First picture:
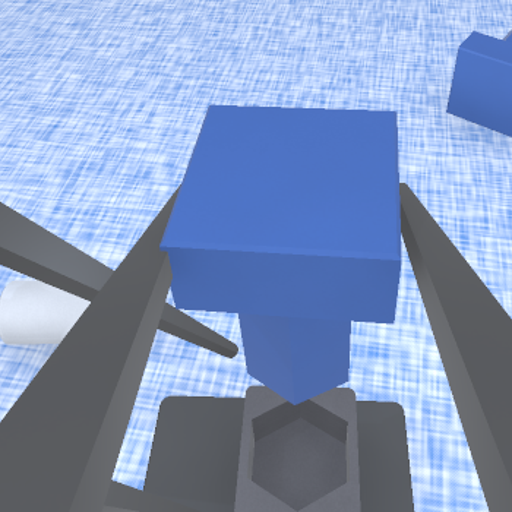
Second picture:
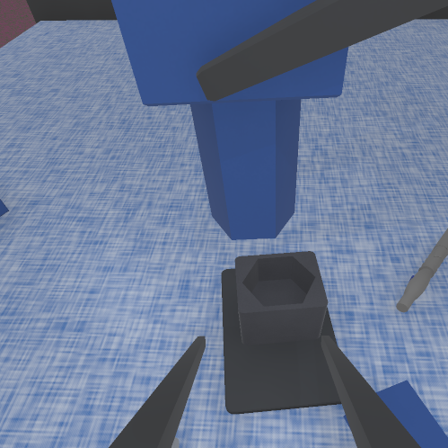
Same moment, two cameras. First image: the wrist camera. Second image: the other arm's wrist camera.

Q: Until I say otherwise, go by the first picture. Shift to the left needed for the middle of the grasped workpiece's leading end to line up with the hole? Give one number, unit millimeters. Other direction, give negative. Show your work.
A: Tip at [300, 351], hole at [299, 448]
Gap along the axis ≈ 44.9 mm
Pushed straight in, it lands at [301, 413]
Its miss has a component of 2.6 px to the right
Scale that way ≈ 2.66 px/mm
Offset = 2.6 / 2.66 = 1.0 mm
So: 1.0

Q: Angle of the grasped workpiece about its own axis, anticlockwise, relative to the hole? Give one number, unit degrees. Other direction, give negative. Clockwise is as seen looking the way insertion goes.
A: -4

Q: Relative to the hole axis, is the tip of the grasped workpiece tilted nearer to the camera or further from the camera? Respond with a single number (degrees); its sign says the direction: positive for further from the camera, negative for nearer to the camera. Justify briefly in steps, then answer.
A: Tip at [300, 351]
50 mm back along its center line: [295, 253]
If it were straight, that would be at [299, 256]
The difference has a component of 3.5 px further from the camera
At about 2.79 px/mm, that's 3.5 / 2.79 = 1.3 mm
Its top leans asin(1.3 / 50) = 1° that way, so its tip points nearer to the camera
So: -1

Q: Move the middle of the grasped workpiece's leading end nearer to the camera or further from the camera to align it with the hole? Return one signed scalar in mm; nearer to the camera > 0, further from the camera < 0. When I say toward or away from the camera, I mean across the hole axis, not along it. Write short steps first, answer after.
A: The first picture: tip at [300, 351], hole at [299, 448]
The second picture: tip at [253, 214], hole at [279, 279]
Let g be the gap along the axis, d the offset away from the first picture's camera, and s the offset to the right in the first picture
s ≈ 1.0 mm
In the first picture it looks 29.6 mm out along the axis: 0.39 g + 0.92 d = 29.6
In the second picture it looks 29.2 mm out along the axis: 0.68 g - 0.14 d + 0.72 s = 29.2
Solving: g = 44.6 mm, d = 13.3 mm
So: 13.3

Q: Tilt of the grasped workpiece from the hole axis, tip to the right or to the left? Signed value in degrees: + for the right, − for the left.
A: 1
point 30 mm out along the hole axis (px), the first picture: [298, 410]
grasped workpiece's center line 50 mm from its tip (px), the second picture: [244, 89]
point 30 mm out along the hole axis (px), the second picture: [280, 238]
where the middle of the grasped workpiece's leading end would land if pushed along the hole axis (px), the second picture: [255, 281]
